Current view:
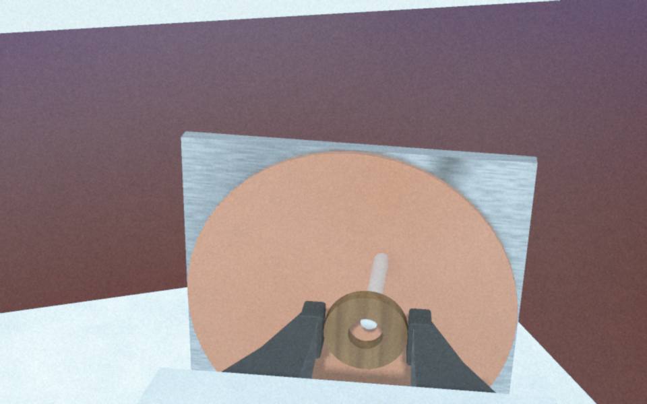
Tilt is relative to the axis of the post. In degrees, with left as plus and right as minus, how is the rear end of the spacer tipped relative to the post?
-3.3°
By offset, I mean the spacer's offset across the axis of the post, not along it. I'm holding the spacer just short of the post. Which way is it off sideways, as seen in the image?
Left.
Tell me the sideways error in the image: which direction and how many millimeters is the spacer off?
Left, 0.7 mm
